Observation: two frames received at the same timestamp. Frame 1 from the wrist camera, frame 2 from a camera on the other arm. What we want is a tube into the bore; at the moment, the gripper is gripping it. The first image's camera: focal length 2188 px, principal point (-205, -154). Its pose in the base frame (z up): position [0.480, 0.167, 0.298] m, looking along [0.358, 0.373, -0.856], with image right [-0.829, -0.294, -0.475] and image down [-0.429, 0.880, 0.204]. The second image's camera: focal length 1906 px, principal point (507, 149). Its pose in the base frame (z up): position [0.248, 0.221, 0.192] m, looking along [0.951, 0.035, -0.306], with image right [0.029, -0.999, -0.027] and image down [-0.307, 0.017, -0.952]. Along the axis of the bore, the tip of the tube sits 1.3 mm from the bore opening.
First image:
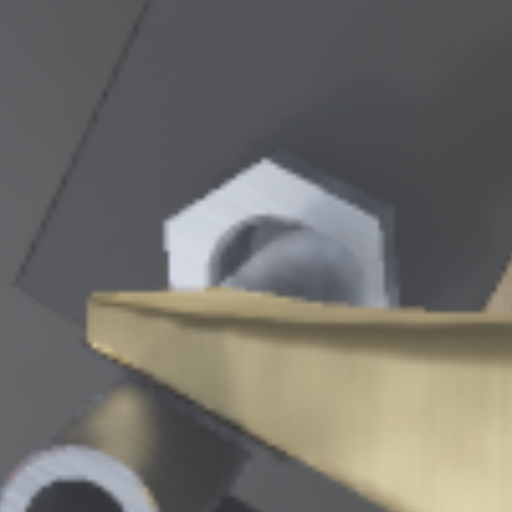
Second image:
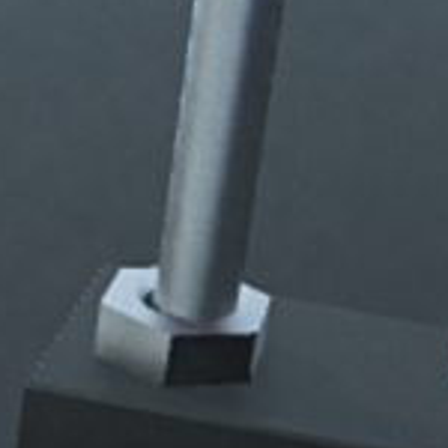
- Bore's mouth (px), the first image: (275, 283)
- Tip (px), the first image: (308, 287)
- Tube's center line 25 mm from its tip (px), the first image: (257, 342)
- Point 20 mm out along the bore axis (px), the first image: (233, 322)
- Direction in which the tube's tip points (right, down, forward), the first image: [0.40, -0.02, 0.92]
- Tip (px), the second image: (196, 302)
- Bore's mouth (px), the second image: (187, 299)
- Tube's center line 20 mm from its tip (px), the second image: (215, 171)
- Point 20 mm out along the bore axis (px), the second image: (207, 170)
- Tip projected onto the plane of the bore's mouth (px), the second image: (194, 310)
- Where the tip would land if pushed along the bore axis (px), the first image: (310, 285)
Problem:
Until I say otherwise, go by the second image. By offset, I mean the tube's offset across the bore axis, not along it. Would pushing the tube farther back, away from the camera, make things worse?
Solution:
No
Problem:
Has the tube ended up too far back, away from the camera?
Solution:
No
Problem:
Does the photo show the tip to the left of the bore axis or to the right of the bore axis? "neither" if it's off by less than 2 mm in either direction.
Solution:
neither
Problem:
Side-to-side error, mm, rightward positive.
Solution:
1.2 mm
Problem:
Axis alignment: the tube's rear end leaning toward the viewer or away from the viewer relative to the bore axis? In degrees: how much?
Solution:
0°
